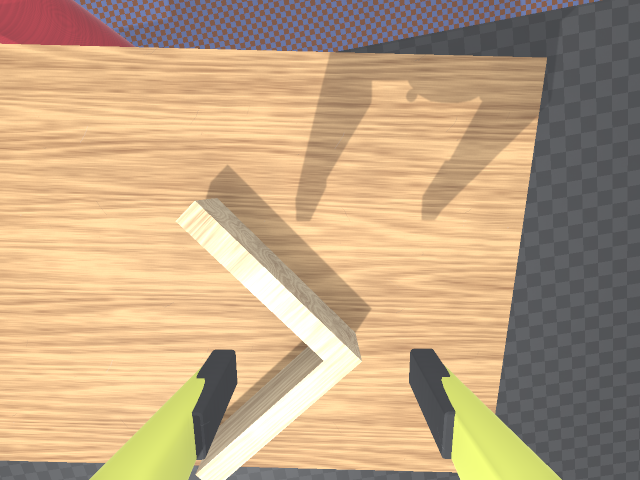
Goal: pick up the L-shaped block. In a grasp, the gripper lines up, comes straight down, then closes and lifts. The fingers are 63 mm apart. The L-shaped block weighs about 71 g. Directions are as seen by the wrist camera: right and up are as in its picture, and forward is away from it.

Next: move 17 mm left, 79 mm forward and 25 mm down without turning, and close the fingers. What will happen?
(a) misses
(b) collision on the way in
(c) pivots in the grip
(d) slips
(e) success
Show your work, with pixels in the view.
Open fingertips: [245, 353] and [345, 352]
Their height above the table: 14 mm
Way in: a finger hits the L-shaped block at [348, 361].
Answer: b
